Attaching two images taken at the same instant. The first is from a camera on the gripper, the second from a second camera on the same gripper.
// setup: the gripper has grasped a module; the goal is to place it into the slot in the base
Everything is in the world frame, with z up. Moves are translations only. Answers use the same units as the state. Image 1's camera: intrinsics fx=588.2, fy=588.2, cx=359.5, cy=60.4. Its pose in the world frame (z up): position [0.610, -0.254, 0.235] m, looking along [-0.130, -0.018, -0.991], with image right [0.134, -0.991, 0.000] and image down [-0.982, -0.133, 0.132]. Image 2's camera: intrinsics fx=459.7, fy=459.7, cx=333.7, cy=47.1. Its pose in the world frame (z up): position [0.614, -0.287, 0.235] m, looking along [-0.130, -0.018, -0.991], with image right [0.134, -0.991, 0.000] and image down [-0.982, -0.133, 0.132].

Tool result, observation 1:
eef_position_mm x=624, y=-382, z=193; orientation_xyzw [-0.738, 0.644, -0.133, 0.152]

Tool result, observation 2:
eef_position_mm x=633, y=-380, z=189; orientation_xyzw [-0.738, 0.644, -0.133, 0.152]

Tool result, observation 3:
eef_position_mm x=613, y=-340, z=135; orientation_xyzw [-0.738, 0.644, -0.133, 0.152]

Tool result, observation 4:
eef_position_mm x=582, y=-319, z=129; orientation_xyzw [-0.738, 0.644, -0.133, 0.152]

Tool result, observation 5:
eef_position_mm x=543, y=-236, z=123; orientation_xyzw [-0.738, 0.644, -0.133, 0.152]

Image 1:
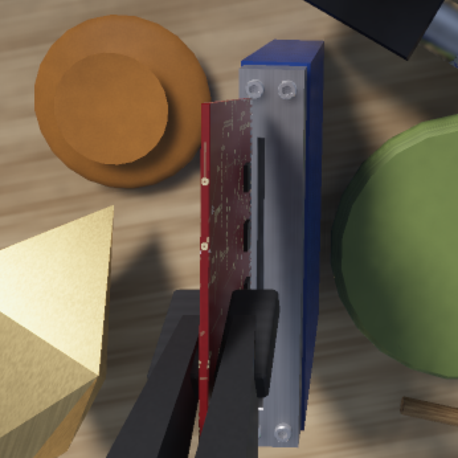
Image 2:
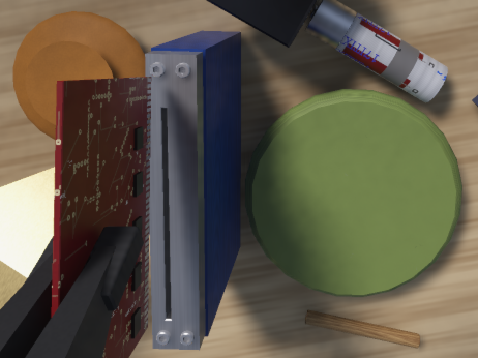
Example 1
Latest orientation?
[-0.738, 0.644, -0.133, 0.152]
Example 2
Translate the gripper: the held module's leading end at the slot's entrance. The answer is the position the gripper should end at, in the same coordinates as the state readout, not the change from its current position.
x=529, y=-238, z=108
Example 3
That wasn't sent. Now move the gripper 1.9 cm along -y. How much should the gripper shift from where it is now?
x=0, y=-19, z=0
